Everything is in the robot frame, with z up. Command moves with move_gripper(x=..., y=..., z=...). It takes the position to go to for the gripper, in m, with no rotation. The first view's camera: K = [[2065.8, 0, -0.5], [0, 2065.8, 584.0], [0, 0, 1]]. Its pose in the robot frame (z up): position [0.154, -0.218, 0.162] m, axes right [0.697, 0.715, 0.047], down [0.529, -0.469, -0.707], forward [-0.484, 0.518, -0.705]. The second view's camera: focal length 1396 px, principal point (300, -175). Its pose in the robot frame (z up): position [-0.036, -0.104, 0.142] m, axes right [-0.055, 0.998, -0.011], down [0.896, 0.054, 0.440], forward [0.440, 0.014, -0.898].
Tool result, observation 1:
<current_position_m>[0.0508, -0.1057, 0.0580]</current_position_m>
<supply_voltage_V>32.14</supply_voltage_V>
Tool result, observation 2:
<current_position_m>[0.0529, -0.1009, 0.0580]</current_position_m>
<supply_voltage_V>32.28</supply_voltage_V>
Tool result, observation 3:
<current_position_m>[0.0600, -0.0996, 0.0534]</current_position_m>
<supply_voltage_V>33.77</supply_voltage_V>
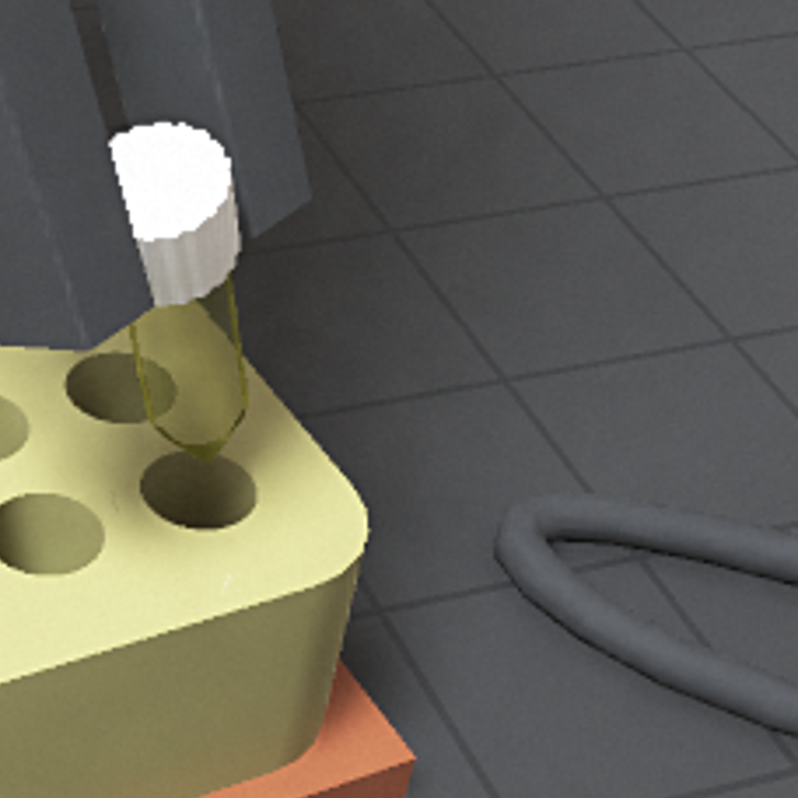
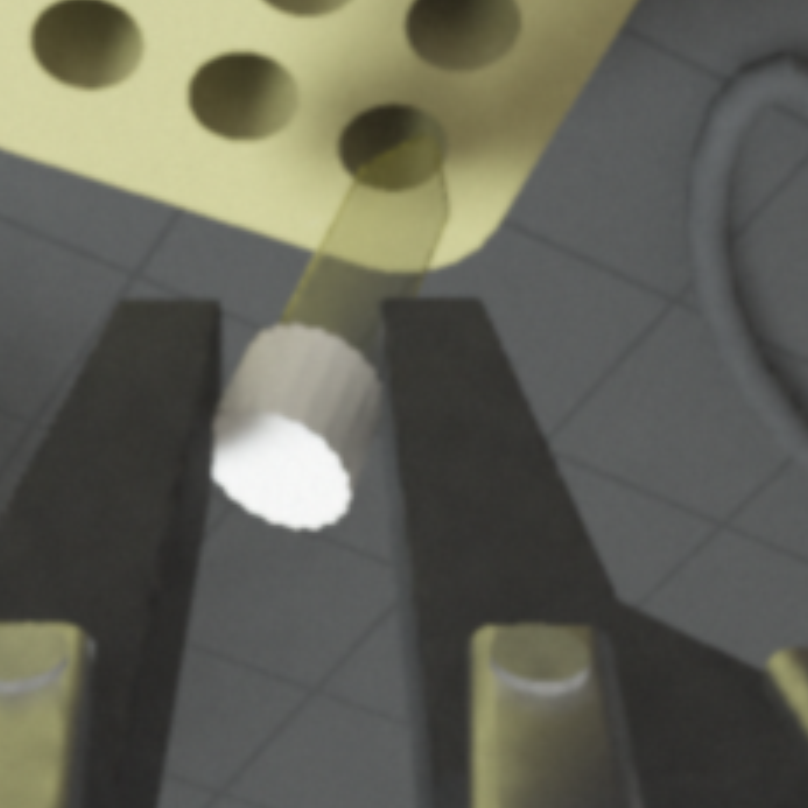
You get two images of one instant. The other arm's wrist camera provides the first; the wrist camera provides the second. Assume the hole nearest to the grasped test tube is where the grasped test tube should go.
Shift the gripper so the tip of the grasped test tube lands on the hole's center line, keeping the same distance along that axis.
move_gripper(x=0.0623, y=-0.1029, z=0.0534)
